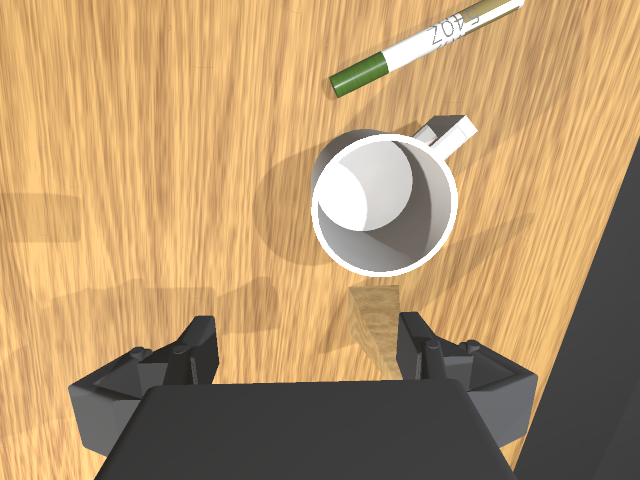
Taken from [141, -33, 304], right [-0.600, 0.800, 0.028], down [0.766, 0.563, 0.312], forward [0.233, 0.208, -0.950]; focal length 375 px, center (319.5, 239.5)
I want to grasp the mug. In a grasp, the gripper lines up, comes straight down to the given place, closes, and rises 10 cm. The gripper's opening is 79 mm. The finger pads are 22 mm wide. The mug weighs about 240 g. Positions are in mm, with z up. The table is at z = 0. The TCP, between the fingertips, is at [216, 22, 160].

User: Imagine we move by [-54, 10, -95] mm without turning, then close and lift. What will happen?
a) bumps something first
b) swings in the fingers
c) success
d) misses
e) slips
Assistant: a

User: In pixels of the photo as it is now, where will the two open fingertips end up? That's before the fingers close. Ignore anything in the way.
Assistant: [308, 207] and [428, 205]
